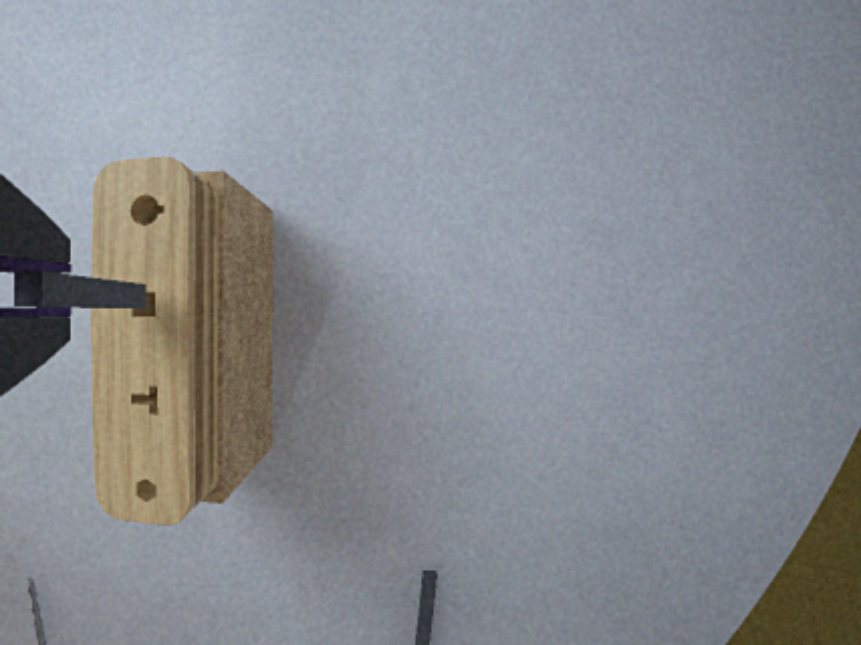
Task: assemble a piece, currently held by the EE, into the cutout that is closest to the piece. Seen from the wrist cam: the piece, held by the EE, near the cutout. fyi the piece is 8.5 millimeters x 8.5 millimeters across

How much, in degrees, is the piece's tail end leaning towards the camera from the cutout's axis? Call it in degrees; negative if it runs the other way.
0.5

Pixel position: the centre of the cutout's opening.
(143, 304)

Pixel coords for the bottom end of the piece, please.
(134, 296)

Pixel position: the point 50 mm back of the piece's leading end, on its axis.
(64, 291)

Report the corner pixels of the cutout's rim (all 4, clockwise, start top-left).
(132, 292), (155, 292), (155, 317), (132, 317)

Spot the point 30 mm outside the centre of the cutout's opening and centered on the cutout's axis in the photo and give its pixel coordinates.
(107, 304)

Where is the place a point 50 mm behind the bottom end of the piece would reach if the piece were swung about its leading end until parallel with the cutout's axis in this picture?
(62, 293)

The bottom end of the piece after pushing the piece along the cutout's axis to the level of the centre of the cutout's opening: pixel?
(144, 296)
